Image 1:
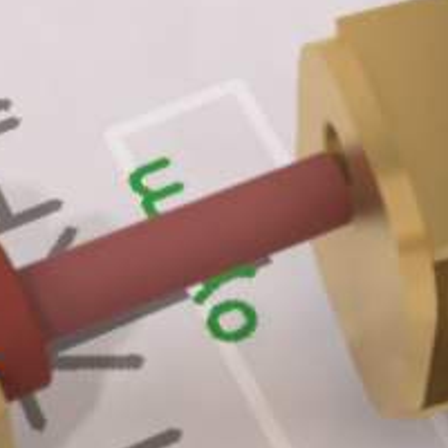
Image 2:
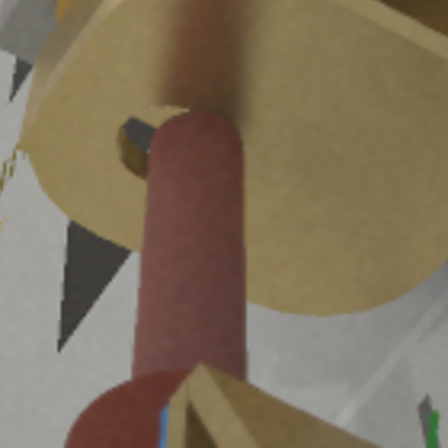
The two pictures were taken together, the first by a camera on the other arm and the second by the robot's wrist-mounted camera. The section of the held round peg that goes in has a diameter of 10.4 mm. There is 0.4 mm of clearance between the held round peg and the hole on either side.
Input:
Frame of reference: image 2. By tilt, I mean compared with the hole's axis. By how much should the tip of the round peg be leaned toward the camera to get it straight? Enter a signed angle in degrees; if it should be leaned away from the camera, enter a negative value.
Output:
9°
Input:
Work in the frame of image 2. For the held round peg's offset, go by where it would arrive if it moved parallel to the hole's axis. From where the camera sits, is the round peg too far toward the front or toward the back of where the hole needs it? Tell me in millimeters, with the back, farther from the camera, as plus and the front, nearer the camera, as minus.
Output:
-0.8 mm
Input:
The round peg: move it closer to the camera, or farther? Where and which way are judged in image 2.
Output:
Farther
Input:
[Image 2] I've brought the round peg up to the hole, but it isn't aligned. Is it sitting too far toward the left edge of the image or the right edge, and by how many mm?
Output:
The right edge, 3.1 mm
